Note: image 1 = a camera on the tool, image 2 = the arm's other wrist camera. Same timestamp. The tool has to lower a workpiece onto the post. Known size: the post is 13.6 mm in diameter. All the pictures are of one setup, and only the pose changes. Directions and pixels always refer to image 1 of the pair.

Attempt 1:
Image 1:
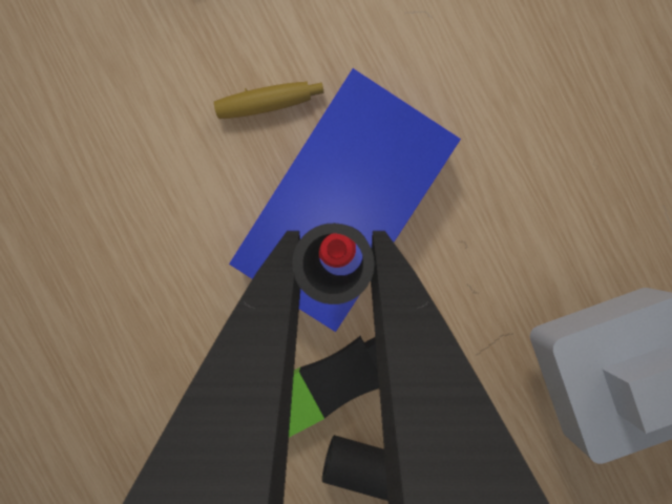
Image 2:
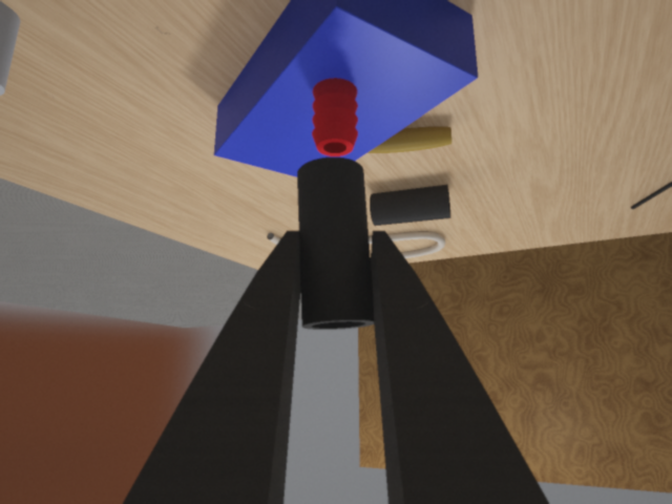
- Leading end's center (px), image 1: (340, 253)
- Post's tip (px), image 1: (336, 249)

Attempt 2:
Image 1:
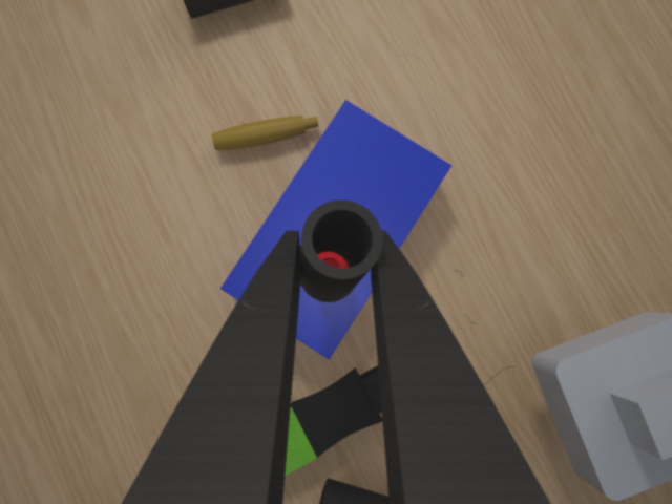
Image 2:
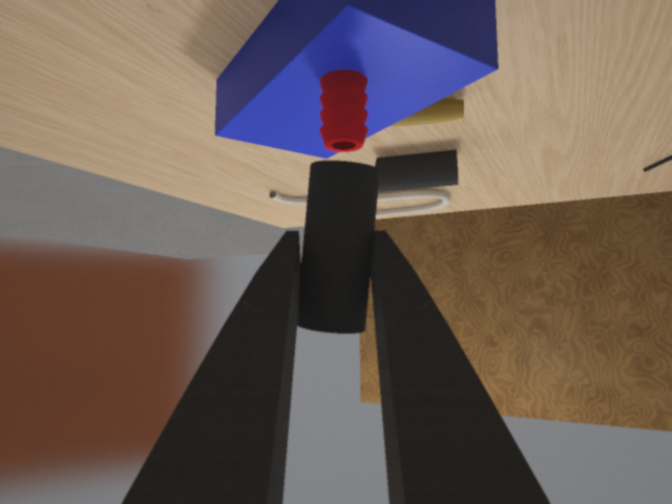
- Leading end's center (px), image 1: (328, 273)
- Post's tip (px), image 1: (329, 267)

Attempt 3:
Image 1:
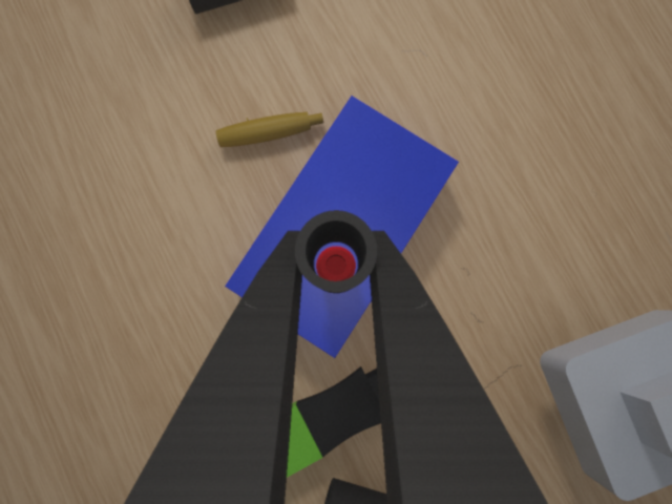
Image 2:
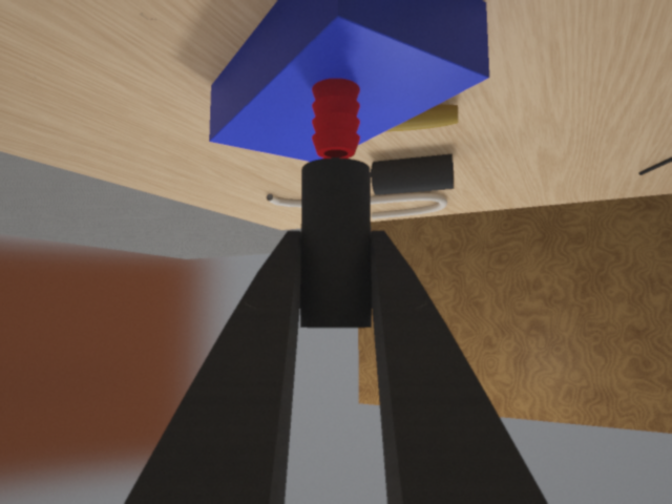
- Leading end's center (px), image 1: (335, 264)
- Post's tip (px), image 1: (335, 264)

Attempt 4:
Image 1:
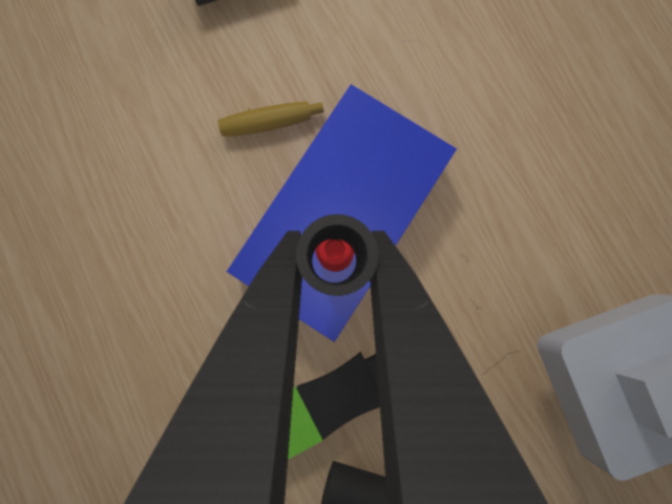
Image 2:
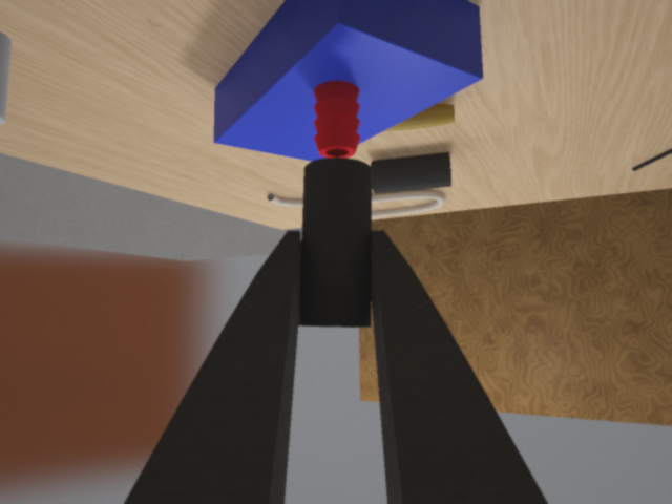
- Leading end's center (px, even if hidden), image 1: (334, 260)
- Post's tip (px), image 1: (334, 248)
